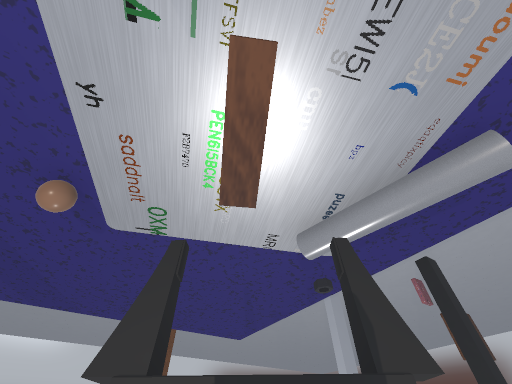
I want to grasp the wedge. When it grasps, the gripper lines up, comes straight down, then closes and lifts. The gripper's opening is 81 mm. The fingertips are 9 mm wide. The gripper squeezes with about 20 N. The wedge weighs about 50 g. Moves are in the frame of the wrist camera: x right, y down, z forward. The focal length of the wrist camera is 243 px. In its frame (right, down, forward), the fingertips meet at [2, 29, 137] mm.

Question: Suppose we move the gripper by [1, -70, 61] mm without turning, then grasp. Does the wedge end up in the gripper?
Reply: Yes

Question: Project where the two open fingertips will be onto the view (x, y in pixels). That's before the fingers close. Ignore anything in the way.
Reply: [210, 141] and [309, 139]

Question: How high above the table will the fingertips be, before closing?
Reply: 10 mm

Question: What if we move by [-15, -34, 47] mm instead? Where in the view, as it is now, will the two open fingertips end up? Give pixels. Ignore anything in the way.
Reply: [185, 185] and [292, 183]

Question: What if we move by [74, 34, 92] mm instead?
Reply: [292, 258] and [378, 257]
